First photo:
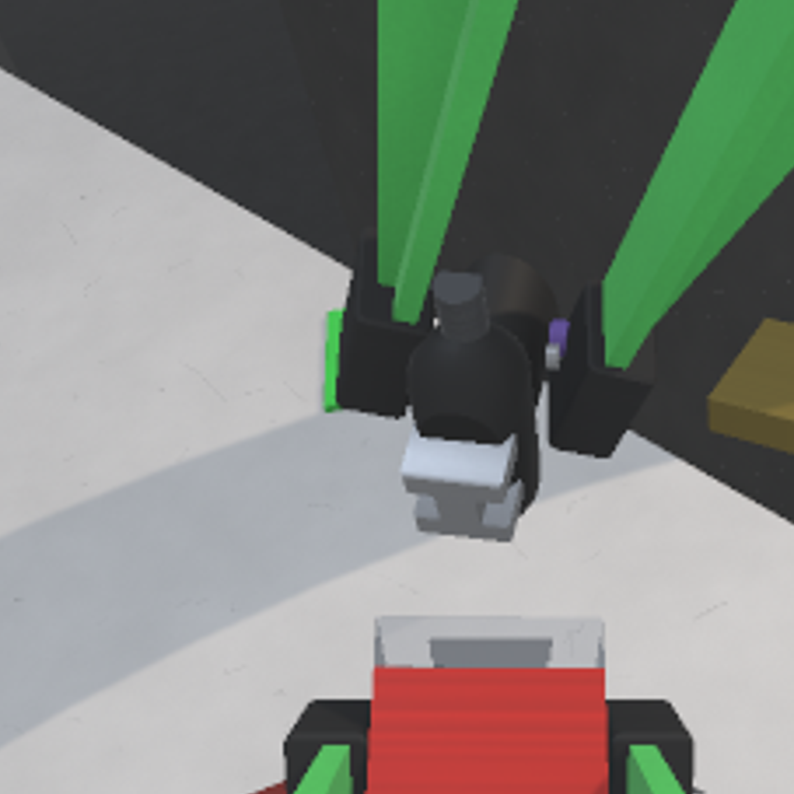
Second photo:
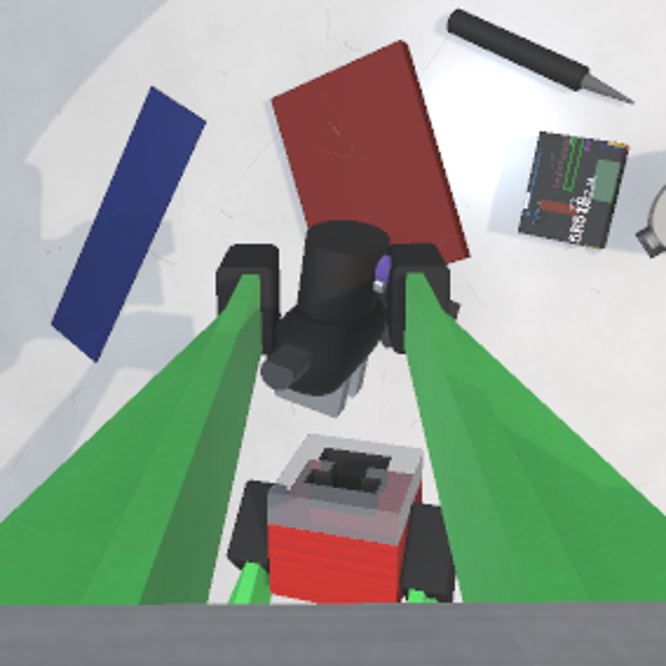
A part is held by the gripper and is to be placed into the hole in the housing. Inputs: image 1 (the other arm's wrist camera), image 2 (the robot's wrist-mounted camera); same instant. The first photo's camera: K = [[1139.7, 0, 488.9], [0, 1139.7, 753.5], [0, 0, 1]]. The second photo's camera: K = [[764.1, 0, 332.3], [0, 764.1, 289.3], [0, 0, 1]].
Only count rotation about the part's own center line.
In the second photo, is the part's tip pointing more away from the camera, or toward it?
Away

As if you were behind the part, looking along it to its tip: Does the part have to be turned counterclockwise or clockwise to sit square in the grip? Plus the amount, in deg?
Counterclockwise, 23°

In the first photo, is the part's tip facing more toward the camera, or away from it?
Toward

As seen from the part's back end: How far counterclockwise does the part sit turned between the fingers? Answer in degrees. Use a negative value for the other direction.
-23

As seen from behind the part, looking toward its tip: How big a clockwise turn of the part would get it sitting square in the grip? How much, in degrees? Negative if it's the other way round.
-23

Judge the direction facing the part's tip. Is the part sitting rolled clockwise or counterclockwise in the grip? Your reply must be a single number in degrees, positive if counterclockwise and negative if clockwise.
23
